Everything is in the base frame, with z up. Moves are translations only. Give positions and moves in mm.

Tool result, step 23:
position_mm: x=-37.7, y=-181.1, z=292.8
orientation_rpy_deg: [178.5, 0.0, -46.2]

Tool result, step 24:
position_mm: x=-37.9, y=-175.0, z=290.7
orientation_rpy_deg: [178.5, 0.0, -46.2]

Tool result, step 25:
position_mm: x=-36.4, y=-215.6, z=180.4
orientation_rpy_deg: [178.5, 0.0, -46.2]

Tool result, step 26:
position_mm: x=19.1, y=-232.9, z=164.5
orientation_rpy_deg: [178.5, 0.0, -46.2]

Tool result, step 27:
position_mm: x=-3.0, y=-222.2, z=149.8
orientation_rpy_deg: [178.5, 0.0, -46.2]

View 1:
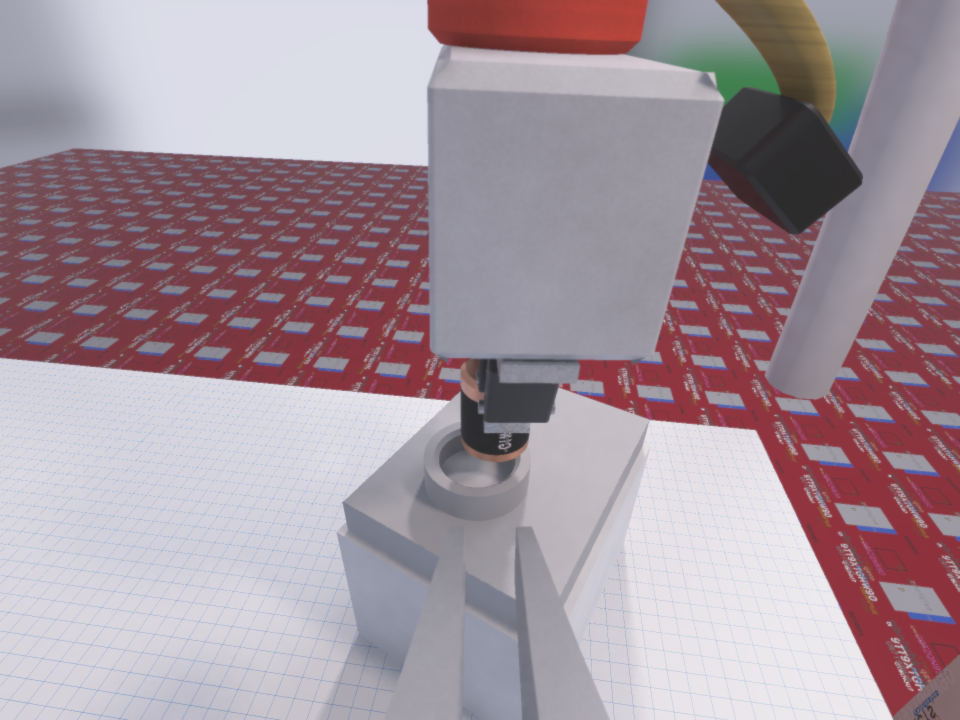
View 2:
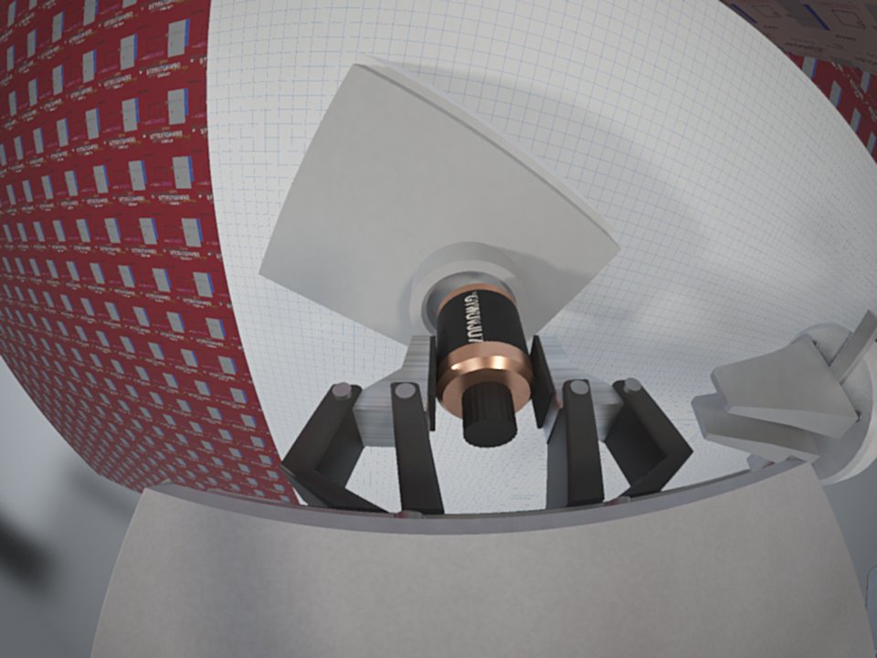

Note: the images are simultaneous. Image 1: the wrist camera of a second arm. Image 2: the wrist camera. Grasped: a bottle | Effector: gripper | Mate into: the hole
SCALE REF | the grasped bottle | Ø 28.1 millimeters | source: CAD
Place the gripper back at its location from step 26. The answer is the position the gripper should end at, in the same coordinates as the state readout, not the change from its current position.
x=19.1, y=-232.9, z=164.5
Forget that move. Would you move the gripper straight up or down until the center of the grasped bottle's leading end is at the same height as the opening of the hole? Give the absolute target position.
x=-3.0, y=-222.2, z=140.1
